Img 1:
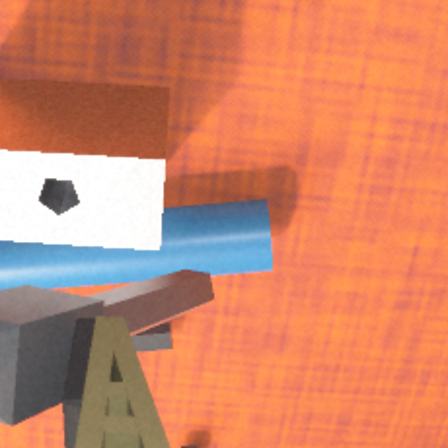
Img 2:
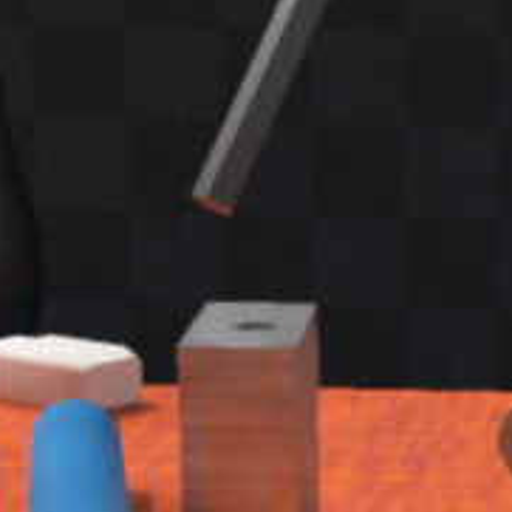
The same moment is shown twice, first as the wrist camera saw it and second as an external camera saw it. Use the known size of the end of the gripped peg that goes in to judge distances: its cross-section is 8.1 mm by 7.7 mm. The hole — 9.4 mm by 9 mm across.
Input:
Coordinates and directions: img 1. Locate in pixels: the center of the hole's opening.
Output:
[58, 195]
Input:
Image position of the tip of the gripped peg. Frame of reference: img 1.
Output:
[195, 288]
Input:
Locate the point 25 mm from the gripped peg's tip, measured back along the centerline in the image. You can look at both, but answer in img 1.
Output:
[143, 307]
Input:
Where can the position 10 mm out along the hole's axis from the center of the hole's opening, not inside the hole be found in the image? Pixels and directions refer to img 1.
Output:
[52, 217]
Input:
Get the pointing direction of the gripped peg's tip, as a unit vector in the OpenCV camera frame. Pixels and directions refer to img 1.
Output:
[0.36, -0.01, 0.93]
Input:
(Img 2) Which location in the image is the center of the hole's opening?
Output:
[254, 326]
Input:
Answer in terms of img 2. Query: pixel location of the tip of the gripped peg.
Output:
[213, 205]
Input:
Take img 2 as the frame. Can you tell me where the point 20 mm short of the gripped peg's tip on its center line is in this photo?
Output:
[257, 108]
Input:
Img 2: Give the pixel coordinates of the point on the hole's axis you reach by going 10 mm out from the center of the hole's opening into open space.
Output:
[253, 275]
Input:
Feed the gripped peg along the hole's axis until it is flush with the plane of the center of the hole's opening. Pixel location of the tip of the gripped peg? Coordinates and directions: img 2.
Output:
[216, 354]
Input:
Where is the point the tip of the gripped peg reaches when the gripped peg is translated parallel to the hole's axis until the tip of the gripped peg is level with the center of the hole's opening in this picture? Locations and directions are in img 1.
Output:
[195, 219]
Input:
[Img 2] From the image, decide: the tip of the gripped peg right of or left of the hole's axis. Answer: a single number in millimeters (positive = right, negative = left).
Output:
-7.0
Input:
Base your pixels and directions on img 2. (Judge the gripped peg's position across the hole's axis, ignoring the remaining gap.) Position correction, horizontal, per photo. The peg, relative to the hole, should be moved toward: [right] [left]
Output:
Right
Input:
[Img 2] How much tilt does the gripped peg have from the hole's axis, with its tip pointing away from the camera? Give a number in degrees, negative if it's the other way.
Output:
-21
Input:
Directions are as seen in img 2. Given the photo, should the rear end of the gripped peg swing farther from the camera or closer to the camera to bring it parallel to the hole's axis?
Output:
Closer
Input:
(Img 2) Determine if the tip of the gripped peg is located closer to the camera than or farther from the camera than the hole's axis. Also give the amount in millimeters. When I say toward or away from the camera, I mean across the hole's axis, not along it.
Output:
28.8 mm closer
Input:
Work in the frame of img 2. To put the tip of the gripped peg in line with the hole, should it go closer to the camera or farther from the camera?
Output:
Farther
